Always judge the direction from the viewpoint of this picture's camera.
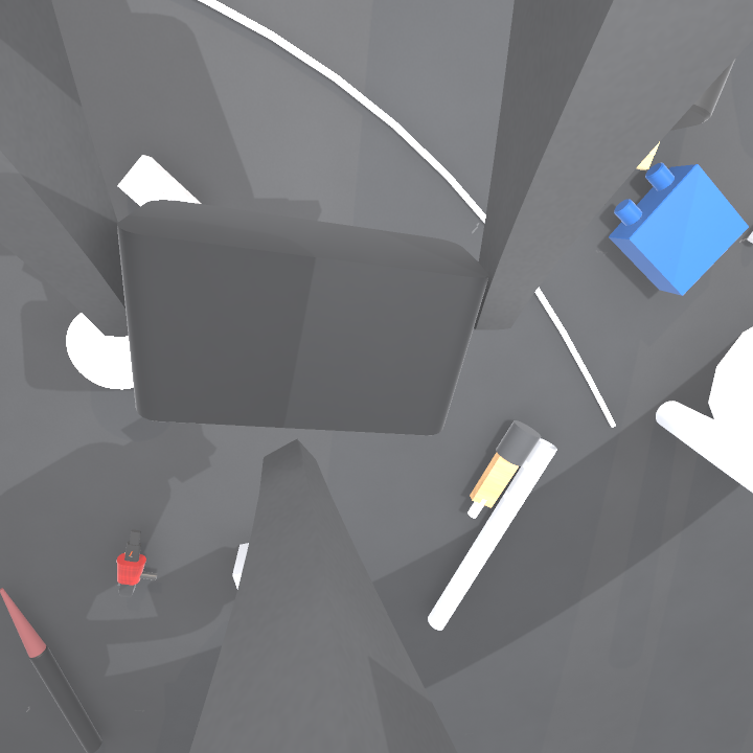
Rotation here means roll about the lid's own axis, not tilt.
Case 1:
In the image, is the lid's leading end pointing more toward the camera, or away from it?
Away

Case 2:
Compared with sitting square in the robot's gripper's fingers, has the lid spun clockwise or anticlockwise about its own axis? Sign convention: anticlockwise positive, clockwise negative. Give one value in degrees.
+5.3

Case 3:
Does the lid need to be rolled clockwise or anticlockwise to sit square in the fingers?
Clockwise
